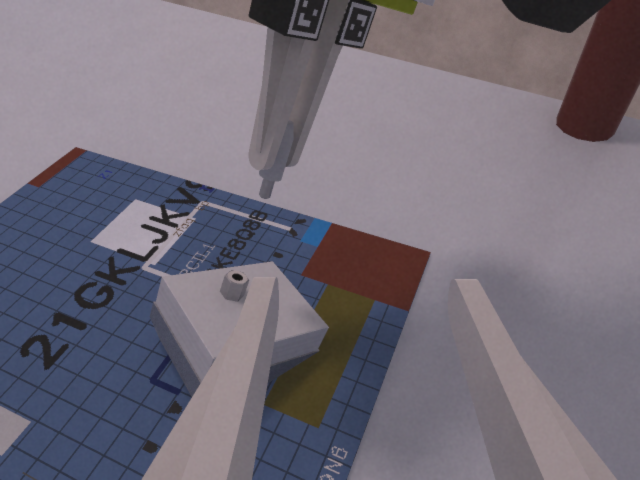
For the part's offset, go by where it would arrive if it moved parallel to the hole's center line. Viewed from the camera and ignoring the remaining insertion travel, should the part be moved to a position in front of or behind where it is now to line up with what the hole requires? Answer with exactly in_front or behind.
in_front
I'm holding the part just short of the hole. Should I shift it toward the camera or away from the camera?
I should shift it toward the camera.
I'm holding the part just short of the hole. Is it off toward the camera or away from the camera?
It's off away from the camera.
